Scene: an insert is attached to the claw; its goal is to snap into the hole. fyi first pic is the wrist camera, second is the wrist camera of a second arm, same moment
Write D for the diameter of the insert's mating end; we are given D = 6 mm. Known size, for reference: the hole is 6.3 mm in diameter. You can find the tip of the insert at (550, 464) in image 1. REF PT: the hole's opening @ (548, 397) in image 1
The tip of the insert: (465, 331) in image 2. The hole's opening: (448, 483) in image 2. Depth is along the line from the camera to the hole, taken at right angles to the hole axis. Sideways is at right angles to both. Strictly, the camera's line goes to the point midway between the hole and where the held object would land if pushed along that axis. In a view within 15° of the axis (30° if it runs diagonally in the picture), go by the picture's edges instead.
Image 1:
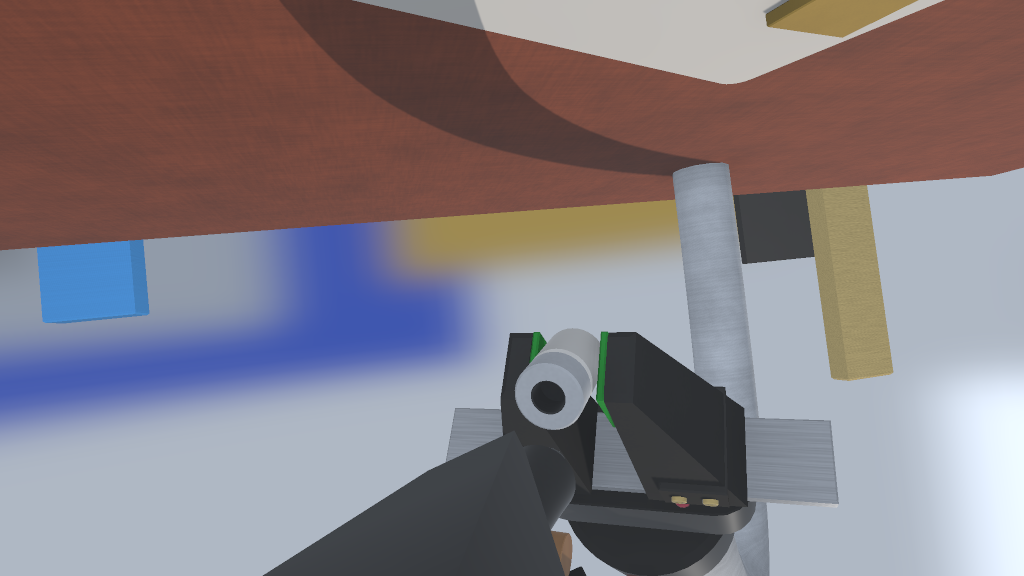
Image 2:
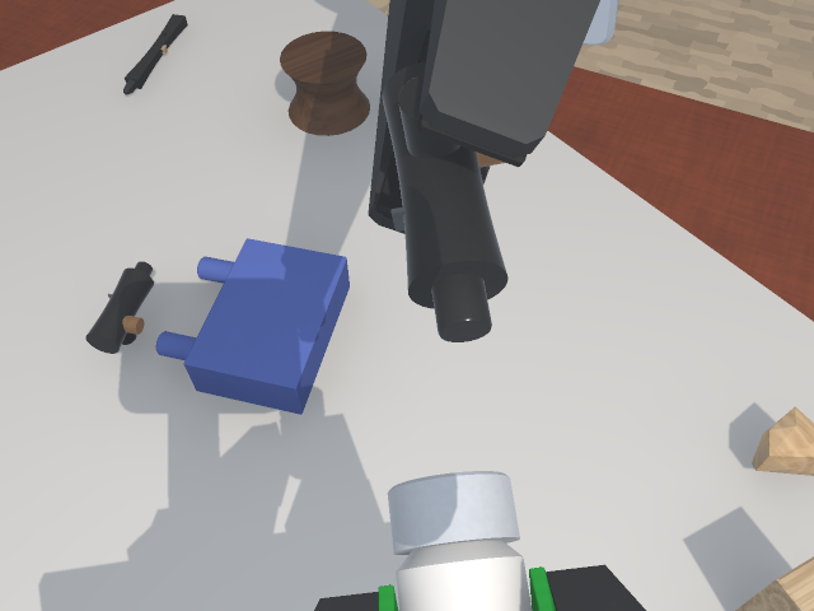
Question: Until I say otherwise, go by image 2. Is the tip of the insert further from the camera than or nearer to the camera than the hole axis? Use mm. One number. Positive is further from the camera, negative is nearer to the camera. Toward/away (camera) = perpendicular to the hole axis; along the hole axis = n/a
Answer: -5.0
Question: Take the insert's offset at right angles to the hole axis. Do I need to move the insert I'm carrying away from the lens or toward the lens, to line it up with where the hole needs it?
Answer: I need to move it away from the lens.
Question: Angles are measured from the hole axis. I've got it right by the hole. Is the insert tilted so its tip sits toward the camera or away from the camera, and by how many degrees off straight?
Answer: Tip toward the camera, 4°
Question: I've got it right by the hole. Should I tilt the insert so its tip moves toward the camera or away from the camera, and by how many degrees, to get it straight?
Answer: Tip away from the camera, 4°
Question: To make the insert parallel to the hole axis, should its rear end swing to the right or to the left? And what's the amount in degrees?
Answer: 0°
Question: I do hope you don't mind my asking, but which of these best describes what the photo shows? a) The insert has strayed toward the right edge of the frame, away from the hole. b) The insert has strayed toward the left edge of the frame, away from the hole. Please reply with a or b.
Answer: a
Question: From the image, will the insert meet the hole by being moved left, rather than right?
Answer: Yes
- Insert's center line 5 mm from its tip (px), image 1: (541, 477)
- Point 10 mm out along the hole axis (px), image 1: (532, 420)
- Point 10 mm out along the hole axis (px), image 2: (436, 394)
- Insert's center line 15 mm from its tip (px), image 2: (446, 217)
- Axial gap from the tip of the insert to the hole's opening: 15.3 mm
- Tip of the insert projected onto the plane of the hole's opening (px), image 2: (486, 470)
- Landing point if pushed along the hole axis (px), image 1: (571, 423)
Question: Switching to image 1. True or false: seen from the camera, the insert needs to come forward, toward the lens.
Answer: True
